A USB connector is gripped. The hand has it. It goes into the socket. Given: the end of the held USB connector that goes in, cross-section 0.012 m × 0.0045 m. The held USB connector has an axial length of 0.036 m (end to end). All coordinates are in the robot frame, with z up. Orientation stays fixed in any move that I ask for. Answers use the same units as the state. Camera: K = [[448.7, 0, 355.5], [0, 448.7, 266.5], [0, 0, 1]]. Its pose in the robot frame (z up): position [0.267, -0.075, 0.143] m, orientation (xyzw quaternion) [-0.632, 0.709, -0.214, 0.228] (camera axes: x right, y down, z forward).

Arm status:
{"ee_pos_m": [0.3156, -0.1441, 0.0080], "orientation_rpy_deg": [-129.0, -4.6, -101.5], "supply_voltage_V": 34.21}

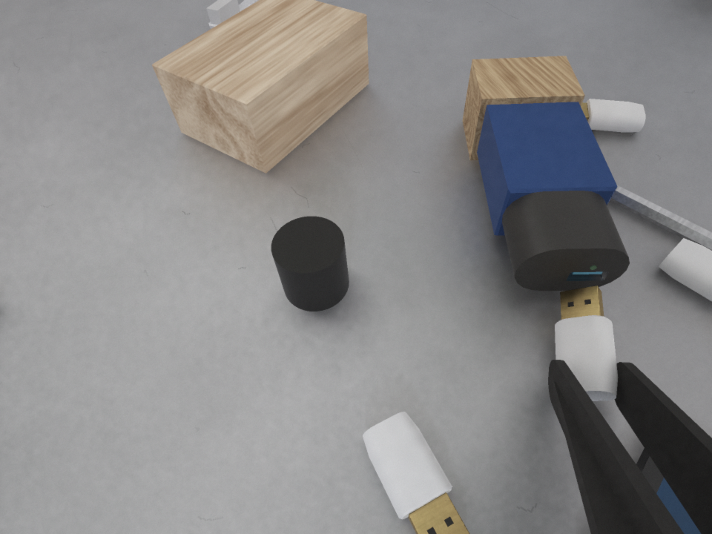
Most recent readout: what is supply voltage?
34.21 V
